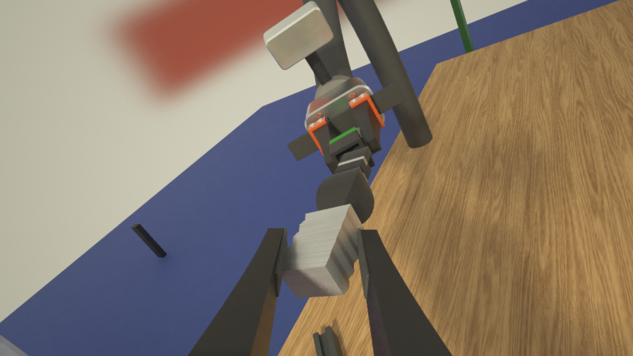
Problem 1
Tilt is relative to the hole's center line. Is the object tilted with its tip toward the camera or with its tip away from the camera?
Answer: It's tilted 7° with its tip toward the camera.

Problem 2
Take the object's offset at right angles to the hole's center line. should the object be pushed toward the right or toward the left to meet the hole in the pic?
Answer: toward the left

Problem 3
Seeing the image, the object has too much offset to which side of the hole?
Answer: The right

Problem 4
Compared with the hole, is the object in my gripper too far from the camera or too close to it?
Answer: It's too close to the camera.

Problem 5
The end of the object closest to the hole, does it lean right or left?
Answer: It leans right.

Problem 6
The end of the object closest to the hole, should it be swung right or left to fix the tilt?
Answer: It should be swung left.

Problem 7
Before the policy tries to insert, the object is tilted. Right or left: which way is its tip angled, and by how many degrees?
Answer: Right, 21 degrees

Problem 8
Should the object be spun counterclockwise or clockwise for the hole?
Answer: Counterclockwise

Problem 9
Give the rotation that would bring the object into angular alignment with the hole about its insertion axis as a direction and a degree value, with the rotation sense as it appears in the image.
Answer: anticlockwise 4 deg

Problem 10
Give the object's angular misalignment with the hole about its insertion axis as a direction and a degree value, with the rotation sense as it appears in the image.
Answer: clockwise 4 deg
